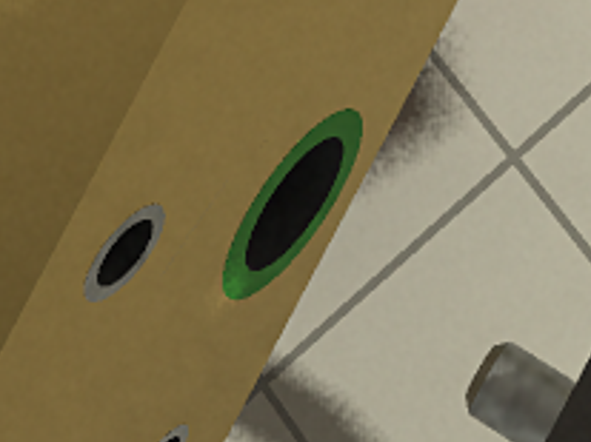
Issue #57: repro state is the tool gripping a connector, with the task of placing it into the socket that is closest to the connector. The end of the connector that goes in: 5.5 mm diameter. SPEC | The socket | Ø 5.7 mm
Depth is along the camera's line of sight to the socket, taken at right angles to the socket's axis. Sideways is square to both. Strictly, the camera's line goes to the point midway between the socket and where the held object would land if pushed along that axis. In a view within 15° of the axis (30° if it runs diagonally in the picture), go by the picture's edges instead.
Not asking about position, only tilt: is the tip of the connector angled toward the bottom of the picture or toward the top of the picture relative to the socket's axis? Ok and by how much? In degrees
Down, 2 deg
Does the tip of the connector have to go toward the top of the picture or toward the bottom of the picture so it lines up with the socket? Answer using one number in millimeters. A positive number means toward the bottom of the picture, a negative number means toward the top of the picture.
7.1
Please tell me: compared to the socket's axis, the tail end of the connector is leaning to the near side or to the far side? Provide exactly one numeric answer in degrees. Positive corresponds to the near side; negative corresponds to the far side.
-4
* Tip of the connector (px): [480, 371]
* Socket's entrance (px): [125, 252]
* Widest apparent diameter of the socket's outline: 83 px
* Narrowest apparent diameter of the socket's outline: 30 px
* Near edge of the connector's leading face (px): [478, 368]
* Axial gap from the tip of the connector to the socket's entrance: 27.9 mm
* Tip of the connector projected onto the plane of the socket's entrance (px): [175, 163]
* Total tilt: 4 deg
